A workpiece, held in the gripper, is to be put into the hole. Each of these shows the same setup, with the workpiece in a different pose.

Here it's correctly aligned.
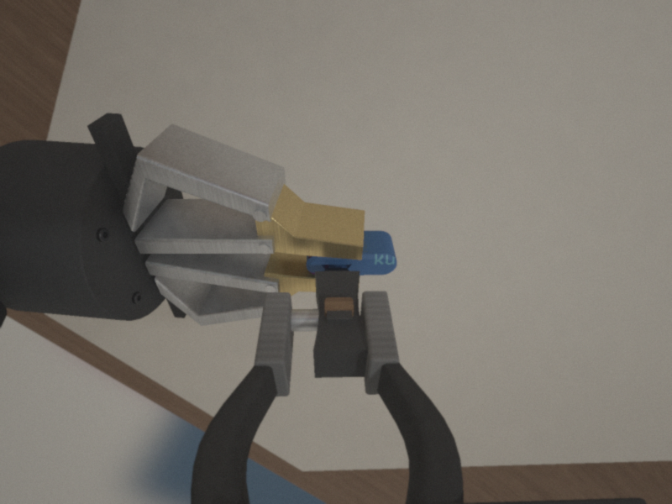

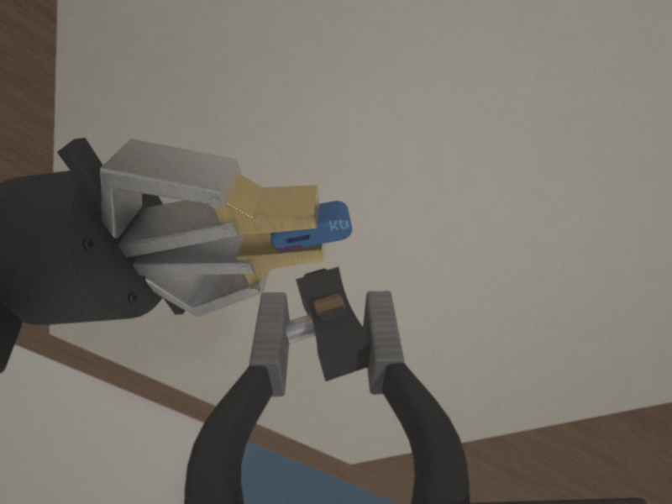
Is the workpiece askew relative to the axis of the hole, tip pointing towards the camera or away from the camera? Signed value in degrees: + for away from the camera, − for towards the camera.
2

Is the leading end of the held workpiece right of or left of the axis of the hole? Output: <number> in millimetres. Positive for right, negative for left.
6

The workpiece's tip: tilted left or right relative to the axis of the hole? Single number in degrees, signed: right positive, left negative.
-11

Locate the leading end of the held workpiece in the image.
(314, 272)

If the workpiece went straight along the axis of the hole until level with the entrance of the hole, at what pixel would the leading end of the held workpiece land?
(312, 238)

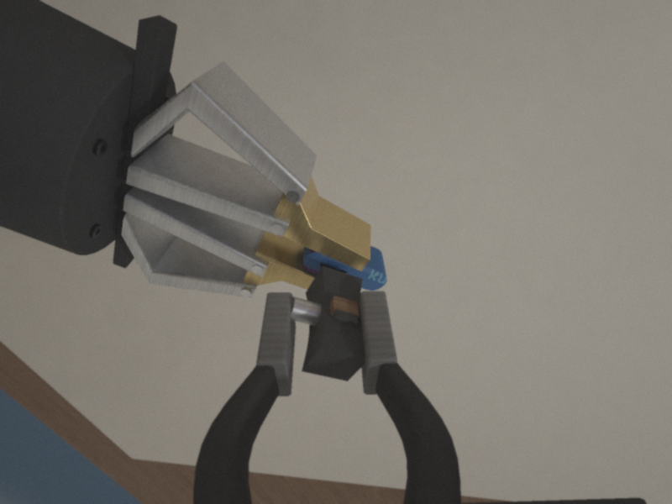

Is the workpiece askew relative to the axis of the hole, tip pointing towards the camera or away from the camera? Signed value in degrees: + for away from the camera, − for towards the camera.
0

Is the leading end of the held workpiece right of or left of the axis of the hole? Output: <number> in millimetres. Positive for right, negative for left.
0

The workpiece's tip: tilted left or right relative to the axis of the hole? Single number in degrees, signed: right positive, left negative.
0

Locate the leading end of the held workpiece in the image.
(333, 269)

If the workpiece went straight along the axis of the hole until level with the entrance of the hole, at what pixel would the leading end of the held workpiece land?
(333, 269)

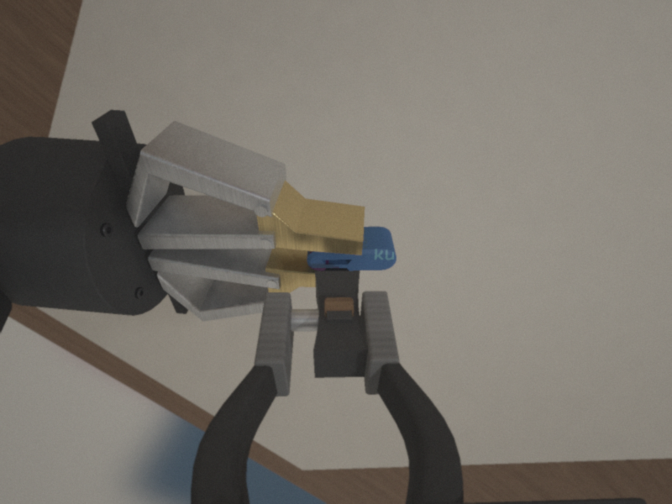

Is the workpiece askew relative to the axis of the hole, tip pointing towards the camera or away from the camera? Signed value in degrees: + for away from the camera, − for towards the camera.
0

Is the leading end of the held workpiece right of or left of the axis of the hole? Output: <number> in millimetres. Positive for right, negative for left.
0

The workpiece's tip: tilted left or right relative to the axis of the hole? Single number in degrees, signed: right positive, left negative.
0

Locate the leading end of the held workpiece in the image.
(336, 269)

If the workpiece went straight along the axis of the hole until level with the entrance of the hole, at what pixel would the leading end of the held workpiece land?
(336, 262)

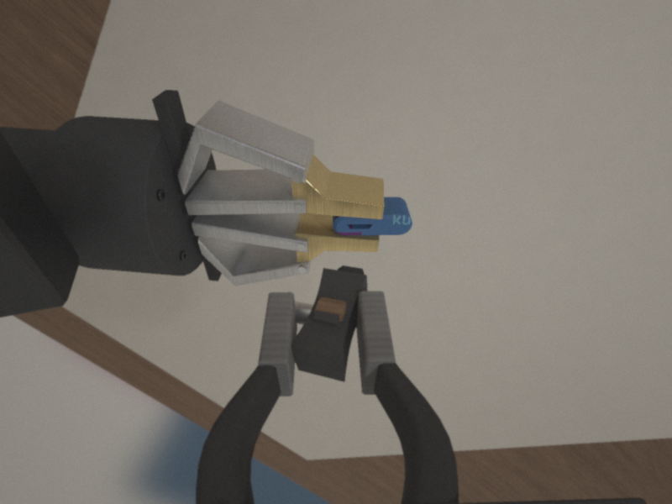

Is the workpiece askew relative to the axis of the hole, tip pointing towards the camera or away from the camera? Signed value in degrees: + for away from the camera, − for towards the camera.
-3

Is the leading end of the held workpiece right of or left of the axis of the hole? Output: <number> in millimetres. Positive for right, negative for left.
-5

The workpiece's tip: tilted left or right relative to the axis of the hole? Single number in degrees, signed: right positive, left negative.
19

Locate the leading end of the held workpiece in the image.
(352, 268)

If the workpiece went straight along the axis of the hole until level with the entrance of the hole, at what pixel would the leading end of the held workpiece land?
(348, 223)

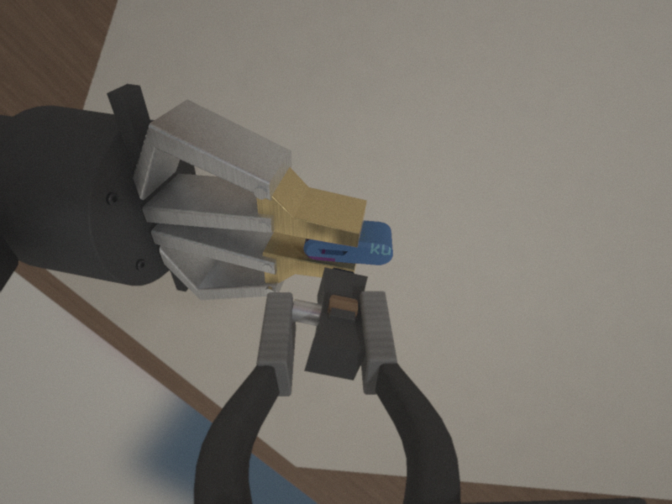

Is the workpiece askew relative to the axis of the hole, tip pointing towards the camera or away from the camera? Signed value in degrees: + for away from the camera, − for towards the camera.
2

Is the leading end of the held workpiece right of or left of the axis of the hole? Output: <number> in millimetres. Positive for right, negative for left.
5

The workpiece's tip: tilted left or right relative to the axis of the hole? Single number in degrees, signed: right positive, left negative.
1

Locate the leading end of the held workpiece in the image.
(343, 270)

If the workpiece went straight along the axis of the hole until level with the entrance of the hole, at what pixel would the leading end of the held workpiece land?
(344, 259)

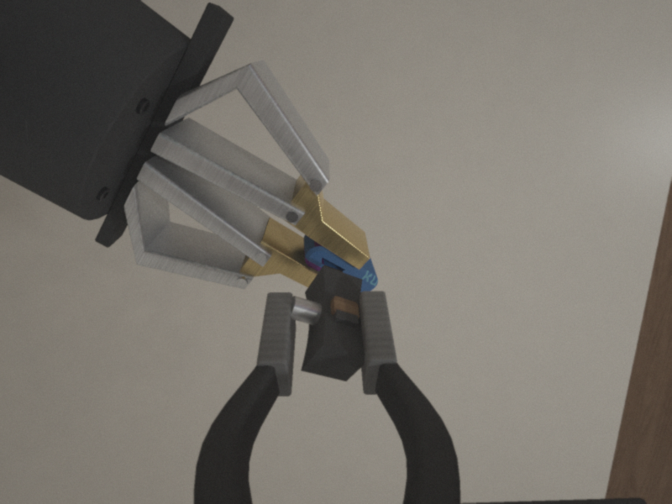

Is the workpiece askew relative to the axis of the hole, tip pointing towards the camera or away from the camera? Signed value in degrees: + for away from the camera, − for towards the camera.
-7

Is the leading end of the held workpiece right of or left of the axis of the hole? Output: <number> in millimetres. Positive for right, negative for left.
0

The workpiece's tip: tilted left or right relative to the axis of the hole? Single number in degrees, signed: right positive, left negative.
6

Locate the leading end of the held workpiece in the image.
(332, 269)

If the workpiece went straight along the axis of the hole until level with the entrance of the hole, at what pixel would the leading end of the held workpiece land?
(330, 259)

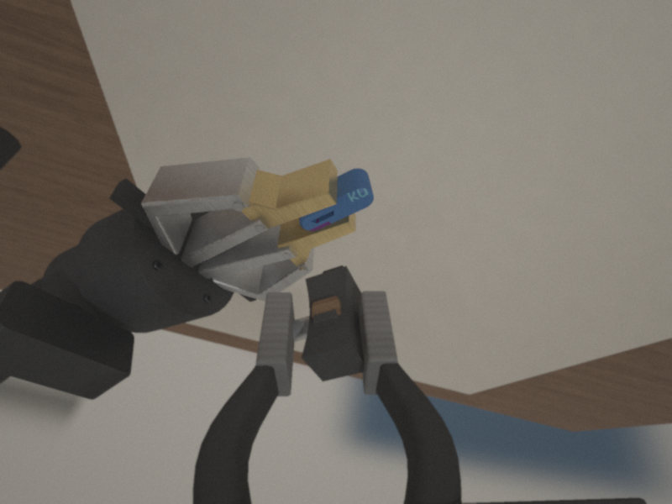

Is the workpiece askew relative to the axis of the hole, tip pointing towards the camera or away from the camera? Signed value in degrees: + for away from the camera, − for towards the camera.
6

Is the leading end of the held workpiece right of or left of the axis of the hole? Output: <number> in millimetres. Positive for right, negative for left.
2

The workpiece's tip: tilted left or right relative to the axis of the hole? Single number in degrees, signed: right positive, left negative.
3

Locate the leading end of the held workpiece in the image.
(333, 269)

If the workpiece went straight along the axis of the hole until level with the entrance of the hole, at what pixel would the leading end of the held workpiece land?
(328, 217)
